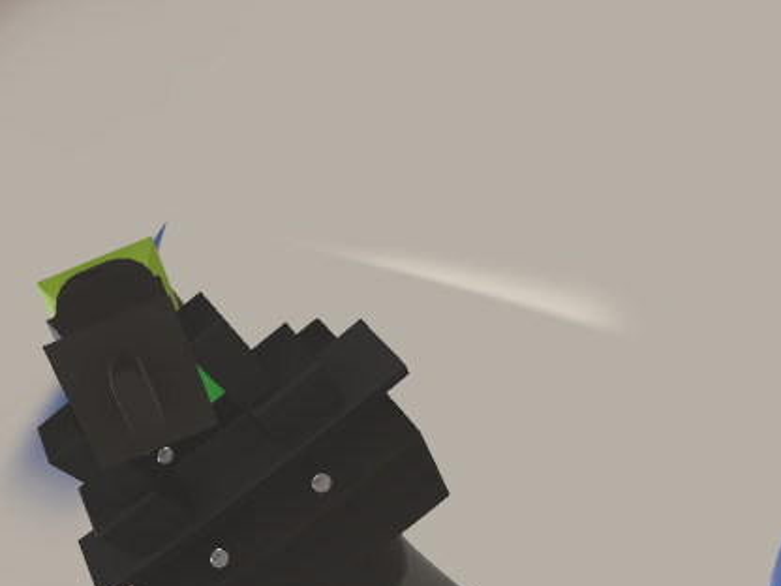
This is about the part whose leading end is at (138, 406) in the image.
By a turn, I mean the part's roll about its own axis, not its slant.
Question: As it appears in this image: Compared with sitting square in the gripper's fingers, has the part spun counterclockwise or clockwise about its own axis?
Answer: clockwise
